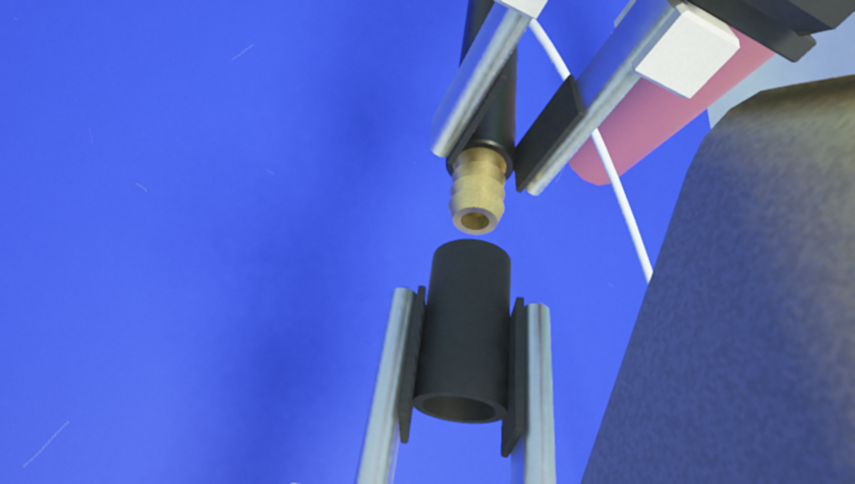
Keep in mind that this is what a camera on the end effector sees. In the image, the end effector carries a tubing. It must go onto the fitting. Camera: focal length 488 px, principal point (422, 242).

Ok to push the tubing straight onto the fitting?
Yes. It's lined up and straight, so guide it straight on.

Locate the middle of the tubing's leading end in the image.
(471, 261)

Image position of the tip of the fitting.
(474, 221)

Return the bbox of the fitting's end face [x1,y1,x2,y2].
[452, 207, 497, 234]

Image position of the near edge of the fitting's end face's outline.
(476, 207)

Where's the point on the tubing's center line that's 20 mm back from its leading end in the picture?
(465, 329)

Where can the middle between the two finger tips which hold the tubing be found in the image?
(467, 311)

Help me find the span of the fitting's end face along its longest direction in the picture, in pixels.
45

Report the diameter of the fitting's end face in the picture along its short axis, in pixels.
28

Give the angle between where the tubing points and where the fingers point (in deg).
2

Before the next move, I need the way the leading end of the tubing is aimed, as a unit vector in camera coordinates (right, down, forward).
[0.13, -0.81, 0.58]

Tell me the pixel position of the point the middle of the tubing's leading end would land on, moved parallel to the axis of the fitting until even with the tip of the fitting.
(475, 221)

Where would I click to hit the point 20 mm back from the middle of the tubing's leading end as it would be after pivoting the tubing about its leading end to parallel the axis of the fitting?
(465, 329)

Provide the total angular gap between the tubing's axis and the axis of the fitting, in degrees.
0
